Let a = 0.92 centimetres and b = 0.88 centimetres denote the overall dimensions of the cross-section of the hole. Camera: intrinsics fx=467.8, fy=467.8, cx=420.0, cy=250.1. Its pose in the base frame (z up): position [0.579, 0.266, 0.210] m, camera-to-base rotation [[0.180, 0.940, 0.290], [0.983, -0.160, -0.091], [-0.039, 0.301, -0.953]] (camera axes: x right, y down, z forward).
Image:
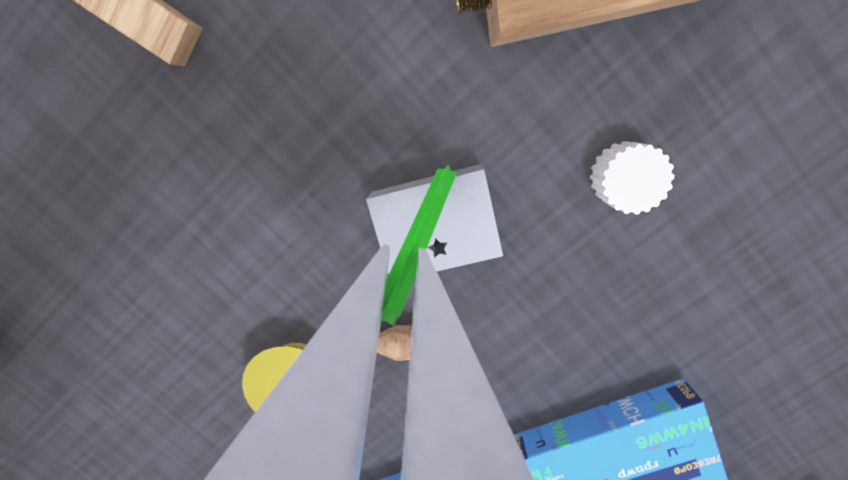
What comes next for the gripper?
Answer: Swing the held workpiece's rear end 13° right and 22° toward the top of the picture, pivoting on its tip. Roll it 24° counterclockwise, as seen from its rear end. Shift the held workpiece 3.1 mm left and 32.1 mm toward the bottom of the picture. Then guide it straight in.

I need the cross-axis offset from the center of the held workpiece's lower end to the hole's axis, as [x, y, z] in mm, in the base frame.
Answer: [31.1, -8.8, 0.0]

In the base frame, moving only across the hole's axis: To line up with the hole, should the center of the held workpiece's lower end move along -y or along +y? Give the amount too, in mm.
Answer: 8.8 mm -y

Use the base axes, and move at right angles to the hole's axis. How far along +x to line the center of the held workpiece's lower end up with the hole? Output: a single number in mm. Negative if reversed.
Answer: 31.1
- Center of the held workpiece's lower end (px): [446, 173]
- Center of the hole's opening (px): [438, 248]
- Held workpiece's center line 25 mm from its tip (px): [431, 208]
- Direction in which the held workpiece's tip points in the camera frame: [0.26, -0.63, 0.73]
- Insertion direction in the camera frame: [0.04, -0.30, 0.95]
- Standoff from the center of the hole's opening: 1.9 mm
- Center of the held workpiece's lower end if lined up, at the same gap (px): [438, 249]
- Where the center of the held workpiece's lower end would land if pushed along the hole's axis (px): [446, 173]
